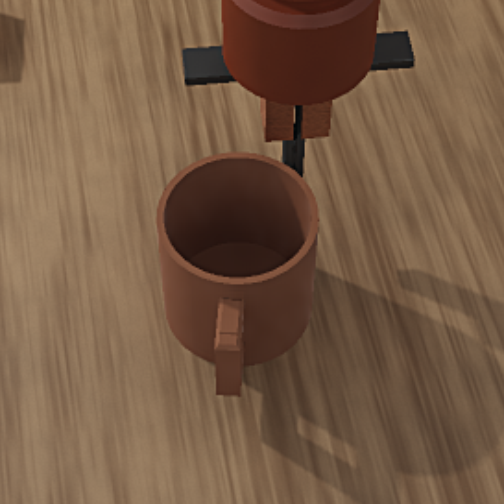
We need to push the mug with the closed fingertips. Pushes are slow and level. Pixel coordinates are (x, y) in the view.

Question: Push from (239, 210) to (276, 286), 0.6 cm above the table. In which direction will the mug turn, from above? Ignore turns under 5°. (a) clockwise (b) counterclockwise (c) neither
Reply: a
